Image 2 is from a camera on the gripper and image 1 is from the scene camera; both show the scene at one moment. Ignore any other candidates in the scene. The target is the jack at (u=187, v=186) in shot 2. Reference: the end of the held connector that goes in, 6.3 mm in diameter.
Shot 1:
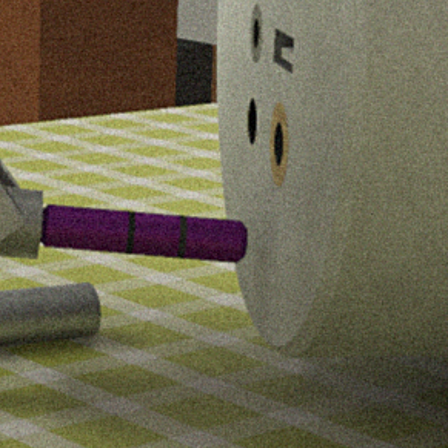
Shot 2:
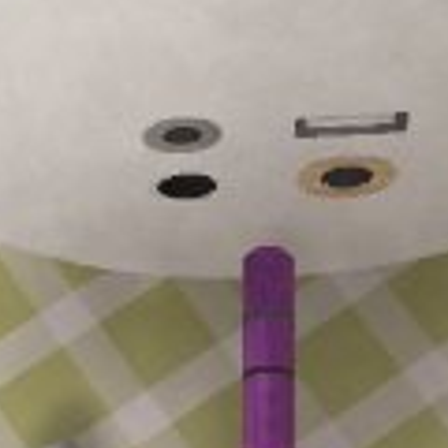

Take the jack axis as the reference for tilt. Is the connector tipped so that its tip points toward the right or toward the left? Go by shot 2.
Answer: Its tip points toward the right.
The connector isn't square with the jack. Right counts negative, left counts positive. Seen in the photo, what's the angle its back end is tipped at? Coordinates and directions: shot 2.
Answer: 4°
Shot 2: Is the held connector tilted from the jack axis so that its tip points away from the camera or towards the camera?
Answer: Away
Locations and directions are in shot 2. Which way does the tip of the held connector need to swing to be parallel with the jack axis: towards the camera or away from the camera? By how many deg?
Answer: Towards, 4°
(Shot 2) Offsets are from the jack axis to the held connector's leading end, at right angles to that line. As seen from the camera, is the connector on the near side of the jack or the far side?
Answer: far
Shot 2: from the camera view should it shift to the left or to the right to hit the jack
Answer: to the left
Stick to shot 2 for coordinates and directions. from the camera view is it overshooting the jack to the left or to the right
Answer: to the right
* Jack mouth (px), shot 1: (252, 121)
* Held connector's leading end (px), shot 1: (245, 242)
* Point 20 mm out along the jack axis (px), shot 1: (119, 121)
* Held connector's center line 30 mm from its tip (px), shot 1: (40, 225)
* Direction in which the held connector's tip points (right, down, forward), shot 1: [0.99, 0.08, 0.07]
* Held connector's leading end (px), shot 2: (268, 253)
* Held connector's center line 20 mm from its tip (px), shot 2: (268, 402)
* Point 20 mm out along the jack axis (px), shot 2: (196, 348)
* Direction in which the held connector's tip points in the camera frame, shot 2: [0.00, -0.94, 0.33]
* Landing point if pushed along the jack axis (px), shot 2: (267, 237)
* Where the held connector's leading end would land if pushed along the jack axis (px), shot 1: (260, 242)
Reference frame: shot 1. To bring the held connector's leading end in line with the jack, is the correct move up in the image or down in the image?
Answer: Up
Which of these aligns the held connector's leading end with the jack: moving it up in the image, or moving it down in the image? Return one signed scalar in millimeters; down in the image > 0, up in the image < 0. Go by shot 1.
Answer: -17.8
